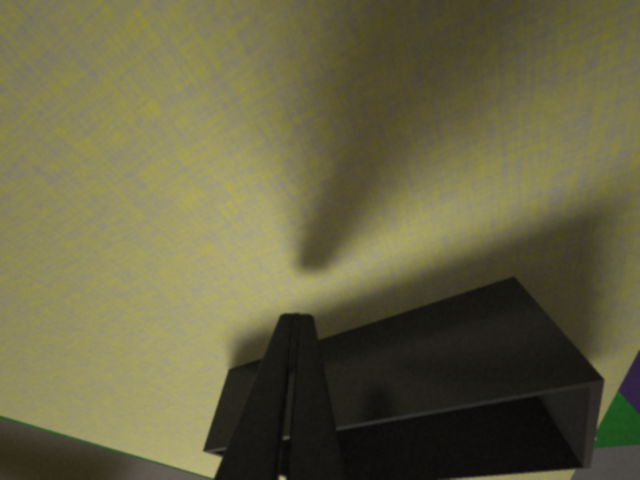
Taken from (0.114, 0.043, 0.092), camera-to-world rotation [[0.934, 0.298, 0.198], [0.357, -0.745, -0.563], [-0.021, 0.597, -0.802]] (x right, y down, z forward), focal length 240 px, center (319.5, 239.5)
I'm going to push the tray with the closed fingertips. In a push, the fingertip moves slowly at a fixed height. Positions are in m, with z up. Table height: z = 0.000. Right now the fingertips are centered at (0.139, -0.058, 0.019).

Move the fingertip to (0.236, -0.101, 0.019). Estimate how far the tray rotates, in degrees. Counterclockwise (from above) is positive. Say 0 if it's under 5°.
-23
